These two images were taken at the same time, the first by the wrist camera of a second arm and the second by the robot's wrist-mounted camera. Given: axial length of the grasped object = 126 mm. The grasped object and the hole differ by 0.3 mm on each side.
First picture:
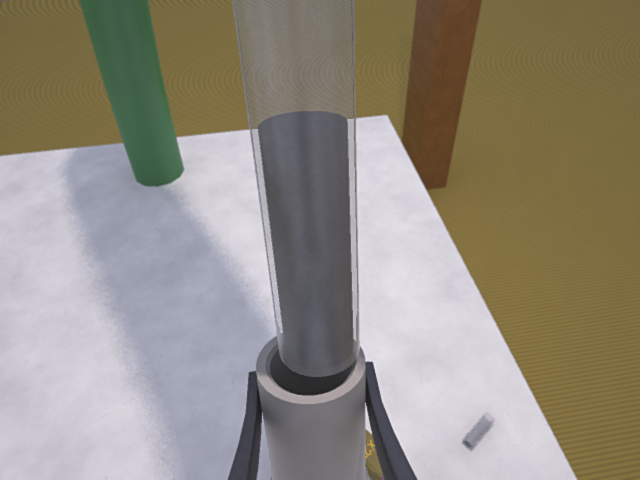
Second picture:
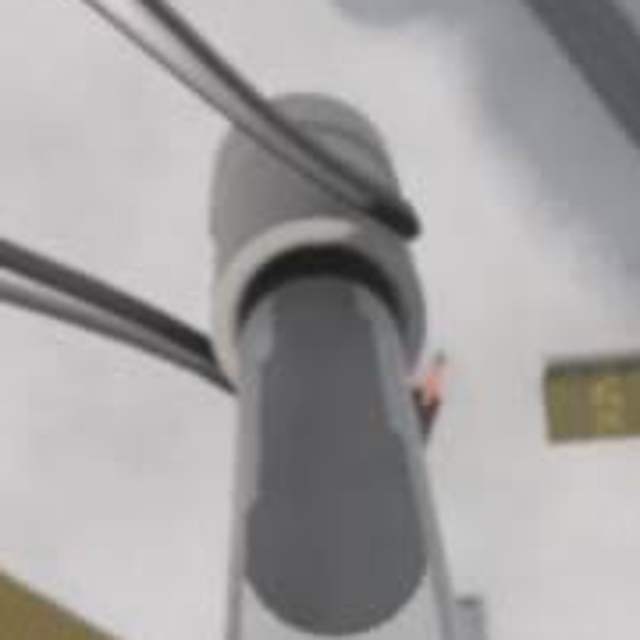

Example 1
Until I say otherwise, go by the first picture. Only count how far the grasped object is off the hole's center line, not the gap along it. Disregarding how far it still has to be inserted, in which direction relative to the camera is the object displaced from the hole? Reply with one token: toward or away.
away
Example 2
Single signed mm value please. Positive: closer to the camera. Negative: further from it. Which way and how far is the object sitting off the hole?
-2
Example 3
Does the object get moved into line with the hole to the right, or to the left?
left
